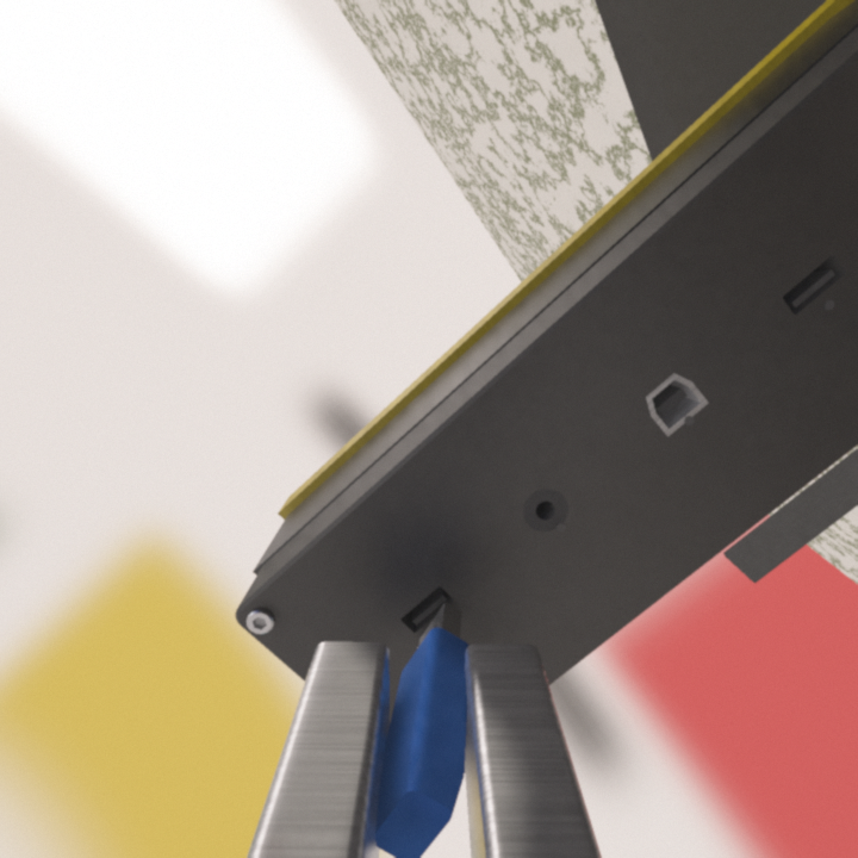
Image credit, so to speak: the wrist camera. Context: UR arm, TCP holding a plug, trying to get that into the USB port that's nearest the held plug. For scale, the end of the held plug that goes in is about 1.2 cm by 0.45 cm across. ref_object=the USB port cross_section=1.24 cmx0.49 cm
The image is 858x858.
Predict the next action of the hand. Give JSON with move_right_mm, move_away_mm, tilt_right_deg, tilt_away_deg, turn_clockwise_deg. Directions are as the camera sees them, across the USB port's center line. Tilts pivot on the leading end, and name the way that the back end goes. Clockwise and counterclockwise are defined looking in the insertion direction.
{"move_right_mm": -2.8, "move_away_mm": -3.7, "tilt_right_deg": 8, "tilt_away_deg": 0, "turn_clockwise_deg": 17}
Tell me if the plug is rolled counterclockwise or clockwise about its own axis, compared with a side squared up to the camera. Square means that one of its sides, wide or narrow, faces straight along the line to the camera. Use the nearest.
clockwise
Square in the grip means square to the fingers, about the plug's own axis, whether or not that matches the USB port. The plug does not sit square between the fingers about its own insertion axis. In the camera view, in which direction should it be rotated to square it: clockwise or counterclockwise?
Counterclockwise
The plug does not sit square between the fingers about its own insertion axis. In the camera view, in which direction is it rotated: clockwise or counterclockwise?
Clockwise
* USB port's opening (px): (427, 609)
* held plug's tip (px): (440, 625)
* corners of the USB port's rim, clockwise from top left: (399, 619), (440, 585), (454, 600), (414, 633)
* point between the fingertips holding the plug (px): (426, 693)
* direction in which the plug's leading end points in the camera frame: [0.11, -0.23, 0.97]
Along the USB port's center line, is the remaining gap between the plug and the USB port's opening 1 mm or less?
yes
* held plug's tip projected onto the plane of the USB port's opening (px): (440, 623)
